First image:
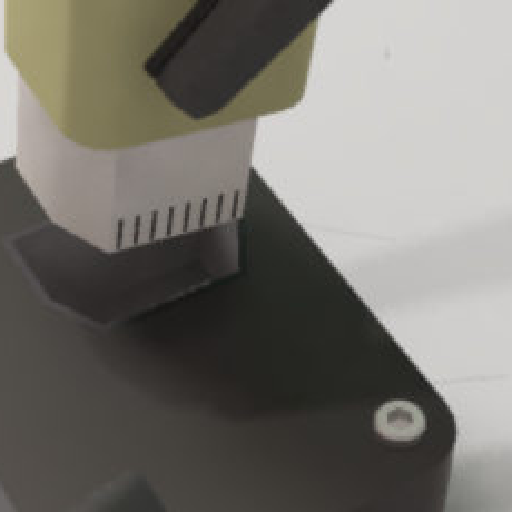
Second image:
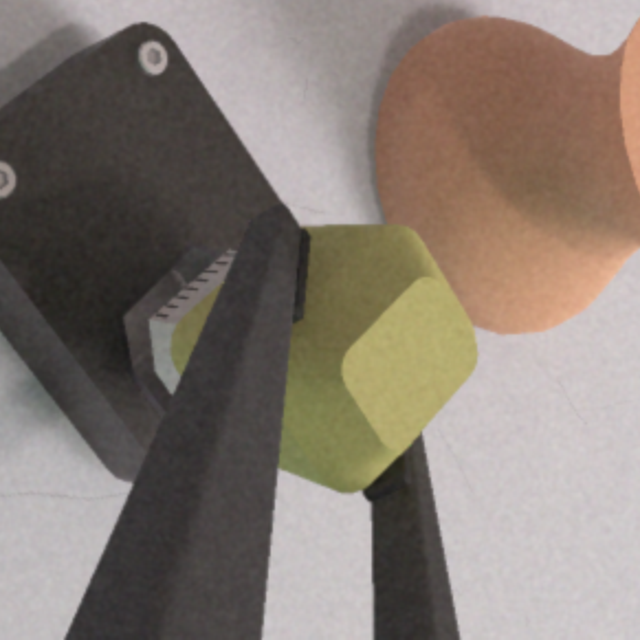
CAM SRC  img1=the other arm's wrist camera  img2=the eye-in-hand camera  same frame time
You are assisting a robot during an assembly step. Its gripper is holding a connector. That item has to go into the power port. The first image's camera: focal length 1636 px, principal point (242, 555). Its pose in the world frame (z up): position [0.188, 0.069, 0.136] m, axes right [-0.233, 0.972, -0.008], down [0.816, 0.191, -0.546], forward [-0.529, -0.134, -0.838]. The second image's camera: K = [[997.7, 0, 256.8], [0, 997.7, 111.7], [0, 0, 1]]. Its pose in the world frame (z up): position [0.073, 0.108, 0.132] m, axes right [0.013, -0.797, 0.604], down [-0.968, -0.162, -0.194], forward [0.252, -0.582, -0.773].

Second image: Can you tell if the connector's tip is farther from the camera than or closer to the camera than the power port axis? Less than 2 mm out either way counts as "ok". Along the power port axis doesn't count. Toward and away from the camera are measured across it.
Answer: ok

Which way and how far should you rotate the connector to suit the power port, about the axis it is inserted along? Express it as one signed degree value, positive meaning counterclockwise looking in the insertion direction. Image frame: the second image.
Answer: +2°

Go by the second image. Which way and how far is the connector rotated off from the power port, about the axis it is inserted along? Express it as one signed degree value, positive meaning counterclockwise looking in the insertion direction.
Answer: -2°

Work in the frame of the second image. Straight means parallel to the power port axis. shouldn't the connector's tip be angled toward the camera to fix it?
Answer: yes

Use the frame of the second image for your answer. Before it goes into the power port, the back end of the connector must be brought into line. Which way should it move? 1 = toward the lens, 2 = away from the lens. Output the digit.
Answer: 2

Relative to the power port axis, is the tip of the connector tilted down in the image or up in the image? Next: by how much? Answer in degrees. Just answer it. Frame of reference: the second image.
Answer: Up, 6°

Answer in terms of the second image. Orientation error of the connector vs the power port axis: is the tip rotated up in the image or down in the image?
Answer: Up
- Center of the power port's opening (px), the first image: (138, 250)
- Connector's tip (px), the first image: (142, 190)
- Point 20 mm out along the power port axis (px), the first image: (124, 94)
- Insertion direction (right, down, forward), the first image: [0.01, 0.55, 0.84]
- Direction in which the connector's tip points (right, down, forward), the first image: [-0.13, 0.61, 0.78]
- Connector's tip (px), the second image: (217, 327)
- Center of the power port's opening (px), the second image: (190, 323)
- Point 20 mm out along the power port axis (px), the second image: (281, 318)
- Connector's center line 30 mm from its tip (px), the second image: (353, 351)
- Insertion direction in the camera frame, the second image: [-0.60, 0.19, 0.77]
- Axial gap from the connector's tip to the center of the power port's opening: 7.7 mm
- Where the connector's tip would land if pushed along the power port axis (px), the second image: (185, 328)
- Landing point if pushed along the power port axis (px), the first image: (147, 246)
